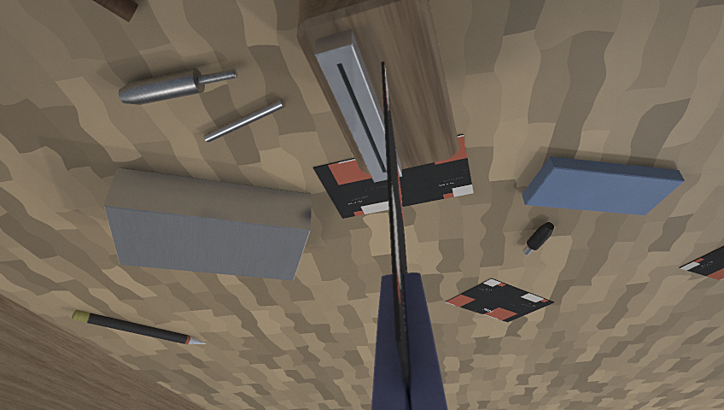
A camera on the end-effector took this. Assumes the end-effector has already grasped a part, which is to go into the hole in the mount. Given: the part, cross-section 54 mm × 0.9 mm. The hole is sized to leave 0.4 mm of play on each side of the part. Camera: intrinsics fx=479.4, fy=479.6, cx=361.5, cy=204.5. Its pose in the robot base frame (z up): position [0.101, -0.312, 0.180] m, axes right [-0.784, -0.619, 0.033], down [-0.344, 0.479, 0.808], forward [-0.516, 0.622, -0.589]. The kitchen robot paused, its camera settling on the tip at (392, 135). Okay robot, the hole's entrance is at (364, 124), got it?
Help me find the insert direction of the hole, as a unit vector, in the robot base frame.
[0.00, 0.00, -1.00]

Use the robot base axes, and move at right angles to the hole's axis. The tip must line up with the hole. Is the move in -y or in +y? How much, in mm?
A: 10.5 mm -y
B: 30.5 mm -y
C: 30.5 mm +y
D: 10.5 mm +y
D

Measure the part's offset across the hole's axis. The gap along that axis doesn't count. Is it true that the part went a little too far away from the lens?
No

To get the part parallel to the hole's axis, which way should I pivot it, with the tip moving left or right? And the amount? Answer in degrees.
Left, 1°

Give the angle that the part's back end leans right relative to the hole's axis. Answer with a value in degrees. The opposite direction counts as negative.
-1

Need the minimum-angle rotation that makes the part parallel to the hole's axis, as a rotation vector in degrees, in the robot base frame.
[-4, -6, 0]

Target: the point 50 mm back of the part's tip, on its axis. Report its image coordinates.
(401, 260)

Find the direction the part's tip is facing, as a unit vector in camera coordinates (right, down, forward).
[0.00, -0.73, 0.68]

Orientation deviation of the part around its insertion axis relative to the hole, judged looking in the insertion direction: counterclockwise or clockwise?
clockwise

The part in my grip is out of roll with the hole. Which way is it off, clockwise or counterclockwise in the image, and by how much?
Clockwise, by 9°.

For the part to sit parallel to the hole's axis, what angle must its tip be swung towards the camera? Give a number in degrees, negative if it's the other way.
7

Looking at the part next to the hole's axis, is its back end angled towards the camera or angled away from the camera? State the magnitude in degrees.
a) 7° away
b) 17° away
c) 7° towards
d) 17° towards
c

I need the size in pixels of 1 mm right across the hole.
2.9

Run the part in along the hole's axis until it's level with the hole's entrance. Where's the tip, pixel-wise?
(390, 110)

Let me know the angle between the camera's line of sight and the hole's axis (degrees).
44°

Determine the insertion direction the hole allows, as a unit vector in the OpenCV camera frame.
[-0.03, -0.81, 0.59]

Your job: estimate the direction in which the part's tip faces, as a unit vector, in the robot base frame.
[-0.10, 0.07, -0.99]
